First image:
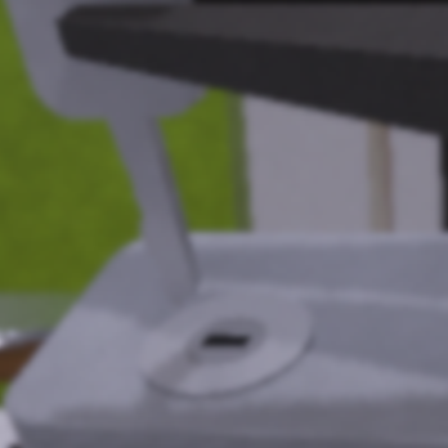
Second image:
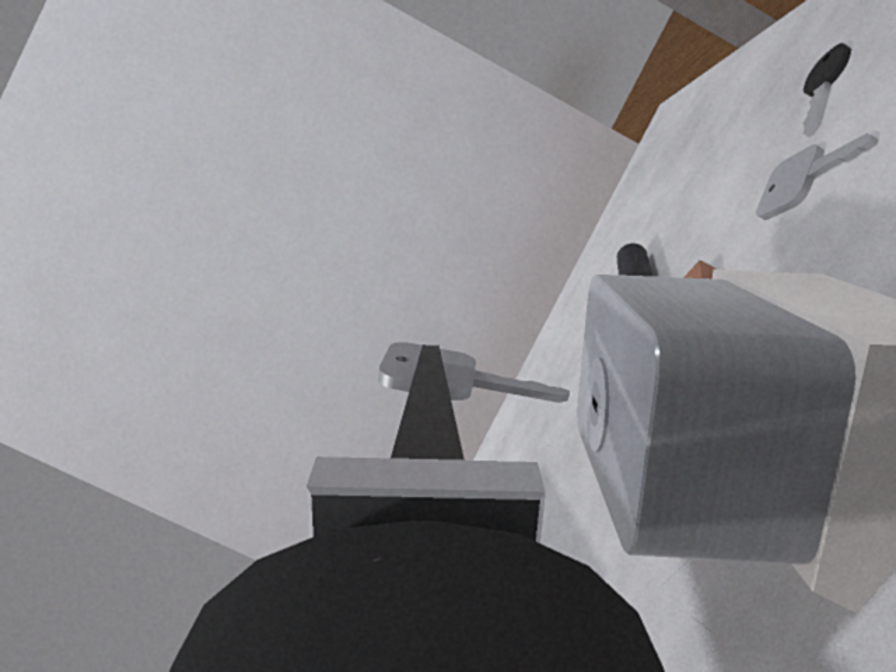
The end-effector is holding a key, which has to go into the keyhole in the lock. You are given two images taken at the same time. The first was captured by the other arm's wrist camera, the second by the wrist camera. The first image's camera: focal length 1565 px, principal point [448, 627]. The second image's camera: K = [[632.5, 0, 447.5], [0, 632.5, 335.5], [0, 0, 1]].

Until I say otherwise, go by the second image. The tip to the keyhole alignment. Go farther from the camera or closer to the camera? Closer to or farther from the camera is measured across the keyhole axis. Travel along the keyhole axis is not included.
closer
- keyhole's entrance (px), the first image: [226, 341]
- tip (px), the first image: [182, 302]
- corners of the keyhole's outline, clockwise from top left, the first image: [207, 334], [252, 335], [245, 347], [199, 346]
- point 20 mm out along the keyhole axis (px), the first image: [189, 224]
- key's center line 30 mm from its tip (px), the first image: [127, 104]
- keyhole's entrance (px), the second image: [594, 404]
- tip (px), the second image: [568, 395]
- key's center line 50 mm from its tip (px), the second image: [404, 364]
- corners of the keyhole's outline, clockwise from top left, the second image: [593, 394], [598, 403], [596, 414], [592, 404]
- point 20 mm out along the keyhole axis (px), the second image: [525, 400]
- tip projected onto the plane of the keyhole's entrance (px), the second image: [591, 396]
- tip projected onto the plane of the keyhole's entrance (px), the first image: [195, 339]
